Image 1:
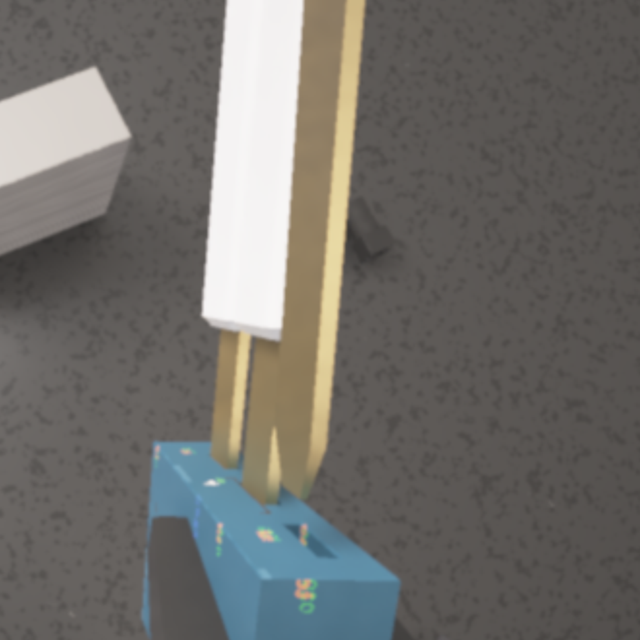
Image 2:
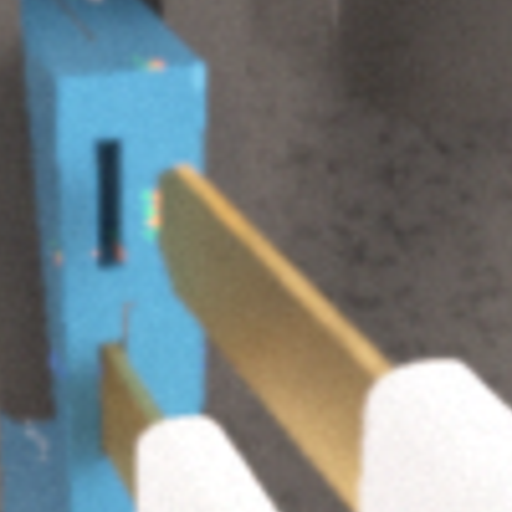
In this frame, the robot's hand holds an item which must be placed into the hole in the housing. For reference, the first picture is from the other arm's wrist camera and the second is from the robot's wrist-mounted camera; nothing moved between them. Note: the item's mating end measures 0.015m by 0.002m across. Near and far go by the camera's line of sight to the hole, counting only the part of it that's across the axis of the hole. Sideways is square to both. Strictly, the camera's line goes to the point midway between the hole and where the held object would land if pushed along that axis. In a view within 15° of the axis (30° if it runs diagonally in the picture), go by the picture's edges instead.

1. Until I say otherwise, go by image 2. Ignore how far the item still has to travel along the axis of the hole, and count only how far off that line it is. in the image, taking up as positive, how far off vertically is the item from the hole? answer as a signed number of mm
+2.5 mm
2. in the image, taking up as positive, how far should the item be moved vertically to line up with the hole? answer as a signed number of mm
-2.5 mm
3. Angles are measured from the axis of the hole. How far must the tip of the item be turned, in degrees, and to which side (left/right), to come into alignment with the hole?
2 degrees, right
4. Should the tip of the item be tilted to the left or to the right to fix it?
The tip should be tilted to the right.
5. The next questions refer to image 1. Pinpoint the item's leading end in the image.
[294, 491]
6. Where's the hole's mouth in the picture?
[309, 538]
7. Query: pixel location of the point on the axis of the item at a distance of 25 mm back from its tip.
[307, 310]
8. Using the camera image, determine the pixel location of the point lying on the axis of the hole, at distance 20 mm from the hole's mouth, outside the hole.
[326, 403]
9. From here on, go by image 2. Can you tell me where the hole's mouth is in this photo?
[109, 206]
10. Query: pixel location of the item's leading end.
[159, 205]
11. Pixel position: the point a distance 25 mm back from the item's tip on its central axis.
[233, 287]
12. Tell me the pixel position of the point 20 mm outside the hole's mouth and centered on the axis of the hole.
[155, 268]
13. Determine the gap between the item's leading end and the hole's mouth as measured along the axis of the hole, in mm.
7.7 mm
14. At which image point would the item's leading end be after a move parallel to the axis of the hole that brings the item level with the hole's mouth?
[141, 182]
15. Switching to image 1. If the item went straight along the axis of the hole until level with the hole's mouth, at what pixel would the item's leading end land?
[287, 543]
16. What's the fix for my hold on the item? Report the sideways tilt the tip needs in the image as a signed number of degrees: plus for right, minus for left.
-2°
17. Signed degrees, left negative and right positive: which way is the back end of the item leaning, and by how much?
-2°
